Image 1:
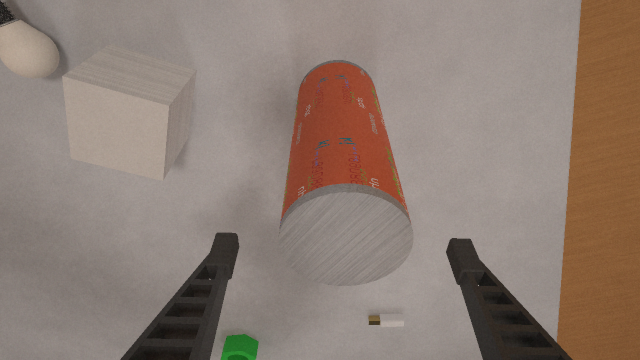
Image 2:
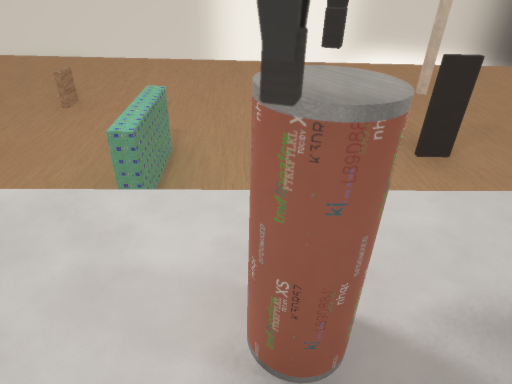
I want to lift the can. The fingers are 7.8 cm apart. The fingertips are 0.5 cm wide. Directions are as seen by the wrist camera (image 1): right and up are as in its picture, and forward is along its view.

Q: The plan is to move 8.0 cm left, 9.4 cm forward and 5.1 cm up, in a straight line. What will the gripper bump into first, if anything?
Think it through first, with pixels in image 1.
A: Path of the gripper's tip: (343, 242) to (206, 136)
Height above the table: 13.9 cm to 3.4 cm
After 1.9 cm, a finger hits the can at (411, 245).
Answer: The can
